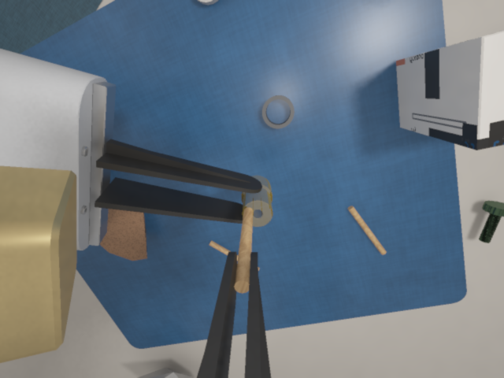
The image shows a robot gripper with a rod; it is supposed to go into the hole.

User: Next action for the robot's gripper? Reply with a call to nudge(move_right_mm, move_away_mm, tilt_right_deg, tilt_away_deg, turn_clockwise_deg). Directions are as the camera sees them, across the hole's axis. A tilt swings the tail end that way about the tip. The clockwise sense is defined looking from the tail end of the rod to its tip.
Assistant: nudge(5.4, 4.2, 1, 5, 0)
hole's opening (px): (257, 214)
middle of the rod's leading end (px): (248, 211)
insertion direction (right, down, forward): [0.00, -0.41, 0.91]
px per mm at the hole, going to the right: 1.7
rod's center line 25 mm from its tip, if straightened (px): (247, 237)
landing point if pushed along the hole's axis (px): (248, 208)
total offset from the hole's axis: 7 mm
